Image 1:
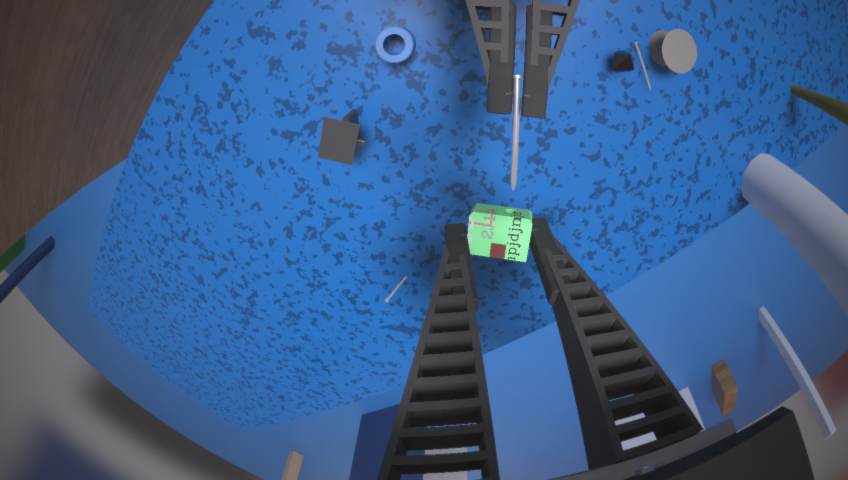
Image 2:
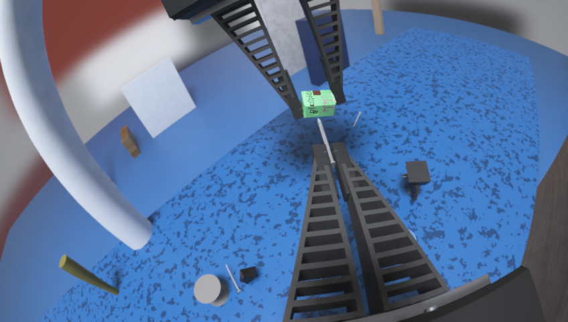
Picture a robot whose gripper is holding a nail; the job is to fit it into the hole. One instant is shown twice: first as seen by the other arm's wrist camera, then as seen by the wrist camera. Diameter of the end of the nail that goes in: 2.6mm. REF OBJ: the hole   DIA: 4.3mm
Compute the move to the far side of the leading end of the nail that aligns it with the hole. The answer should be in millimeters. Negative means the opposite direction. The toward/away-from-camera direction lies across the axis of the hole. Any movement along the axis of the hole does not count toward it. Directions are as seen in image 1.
2.7
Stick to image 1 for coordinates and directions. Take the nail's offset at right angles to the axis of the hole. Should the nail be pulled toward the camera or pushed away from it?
pushed
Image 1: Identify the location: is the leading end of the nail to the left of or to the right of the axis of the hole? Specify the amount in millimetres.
Left, 0.2 mm
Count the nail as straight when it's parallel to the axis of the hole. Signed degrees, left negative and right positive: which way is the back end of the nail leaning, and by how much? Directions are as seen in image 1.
-3°
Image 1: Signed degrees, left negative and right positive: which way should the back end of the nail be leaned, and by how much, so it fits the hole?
+3°
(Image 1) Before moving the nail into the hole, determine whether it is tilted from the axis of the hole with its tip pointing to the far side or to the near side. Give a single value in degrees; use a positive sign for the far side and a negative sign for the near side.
1
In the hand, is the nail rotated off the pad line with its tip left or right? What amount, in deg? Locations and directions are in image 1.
Right, 3°
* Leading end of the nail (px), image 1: [512, 191]
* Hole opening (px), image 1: [510, 211]
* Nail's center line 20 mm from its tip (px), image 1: [515, 141]
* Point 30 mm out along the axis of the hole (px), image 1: [518, 138]
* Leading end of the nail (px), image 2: [317, 117]
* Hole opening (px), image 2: [315, 112]
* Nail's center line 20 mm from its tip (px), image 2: [324, 136]
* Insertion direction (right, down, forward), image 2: [-0.07, -0.79, 0.61]
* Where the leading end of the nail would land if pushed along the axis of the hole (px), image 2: [315, 109]
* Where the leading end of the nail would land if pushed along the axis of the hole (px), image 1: [510, 213]
